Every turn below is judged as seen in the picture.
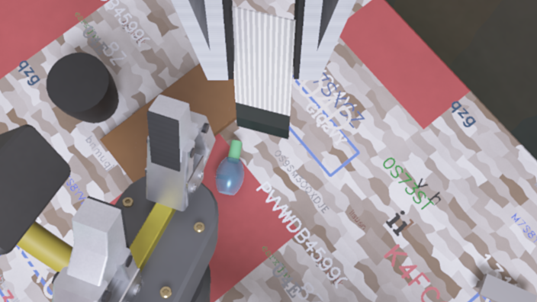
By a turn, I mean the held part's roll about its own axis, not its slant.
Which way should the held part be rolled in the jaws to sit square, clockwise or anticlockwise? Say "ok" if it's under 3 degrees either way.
anticlockwise
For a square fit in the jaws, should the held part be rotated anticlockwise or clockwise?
anticlockwise
